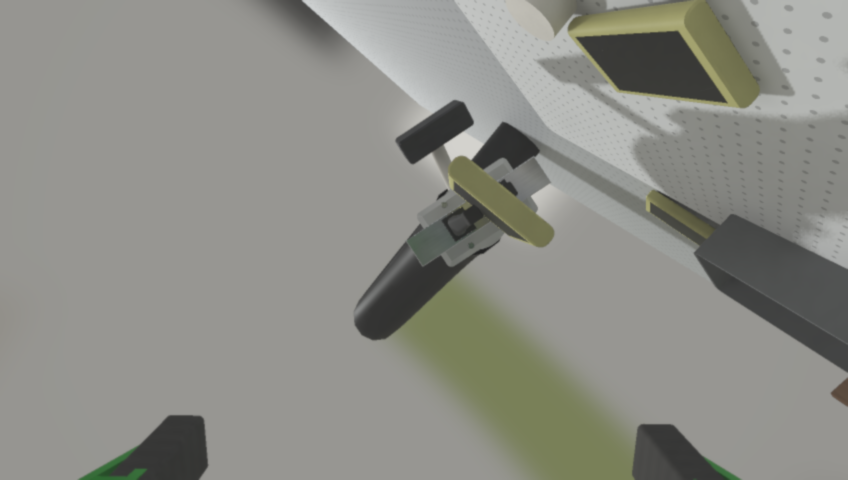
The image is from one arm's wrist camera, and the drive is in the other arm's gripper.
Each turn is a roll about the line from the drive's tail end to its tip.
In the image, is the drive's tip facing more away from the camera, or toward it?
Toward

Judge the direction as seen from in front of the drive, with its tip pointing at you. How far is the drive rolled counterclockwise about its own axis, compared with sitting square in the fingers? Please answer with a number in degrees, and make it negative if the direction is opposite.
+17
